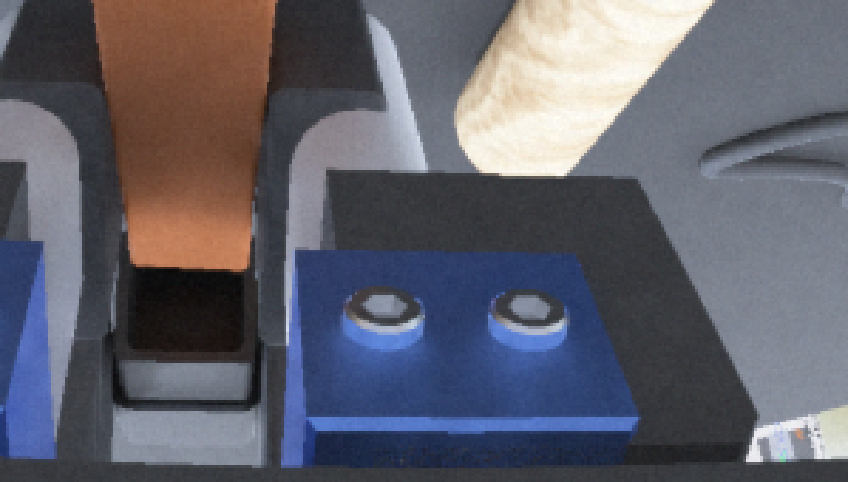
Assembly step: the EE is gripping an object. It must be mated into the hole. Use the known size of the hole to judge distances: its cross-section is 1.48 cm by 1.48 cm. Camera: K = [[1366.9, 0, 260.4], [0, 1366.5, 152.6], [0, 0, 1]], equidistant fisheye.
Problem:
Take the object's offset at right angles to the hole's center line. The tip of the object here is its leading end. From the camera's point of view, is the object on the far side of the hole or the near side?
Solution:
The far side

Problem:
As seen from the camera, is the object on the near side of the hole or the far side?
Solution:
far

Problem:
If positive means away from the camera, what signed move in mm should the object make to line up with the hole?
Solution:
-4 mm

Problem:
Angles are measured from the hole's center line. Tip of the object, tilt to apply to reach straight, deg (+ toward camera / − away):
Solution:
3°

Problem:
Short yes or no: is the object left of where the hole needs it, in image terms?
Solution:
No

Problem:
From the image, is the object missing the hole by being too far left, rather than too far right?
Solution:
No

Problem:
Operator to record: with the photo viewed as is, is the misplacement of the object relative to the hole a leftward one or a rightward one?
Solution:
Rightward
